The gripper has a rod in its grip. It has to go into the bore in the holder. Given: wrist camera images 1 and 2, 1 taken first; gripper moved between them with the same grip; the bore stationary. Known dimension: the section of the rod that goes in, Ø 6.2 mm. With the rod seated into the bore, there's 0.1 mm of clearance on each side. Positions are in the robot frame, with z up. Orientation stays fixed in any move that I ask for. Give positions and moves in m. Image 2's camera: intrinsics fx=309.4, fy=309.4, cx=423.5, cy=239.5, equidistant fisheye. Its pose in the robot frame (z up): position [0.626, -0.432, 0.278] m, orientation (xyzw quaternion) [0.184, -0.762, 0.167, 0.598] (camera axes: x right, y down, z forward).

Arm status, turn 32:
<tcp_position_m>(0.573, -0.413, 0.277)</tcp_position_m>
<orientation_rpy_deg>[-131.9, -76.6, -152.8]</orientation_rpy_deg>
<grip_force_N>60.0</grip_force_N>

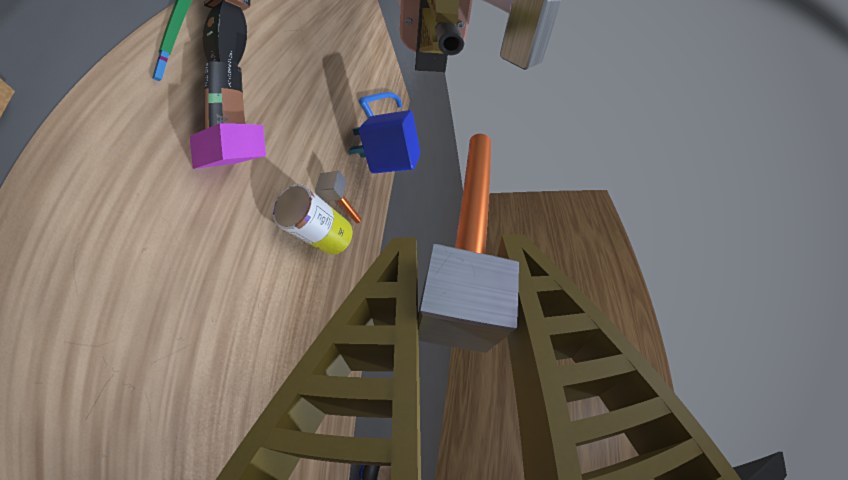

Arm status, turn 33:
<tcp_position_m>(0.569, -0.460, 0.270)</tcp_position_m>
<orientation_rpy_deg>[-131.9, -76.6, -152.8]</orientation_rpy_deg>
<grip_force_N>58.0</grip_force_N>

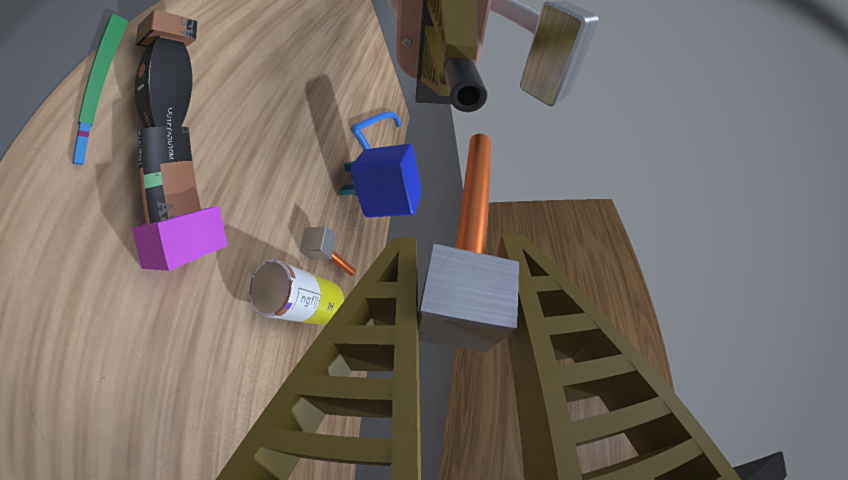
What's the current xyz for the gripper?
(0.569, -0.460, 0.270)
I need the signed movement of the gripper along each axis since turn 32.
(-0.004, -0.047, -0.007)
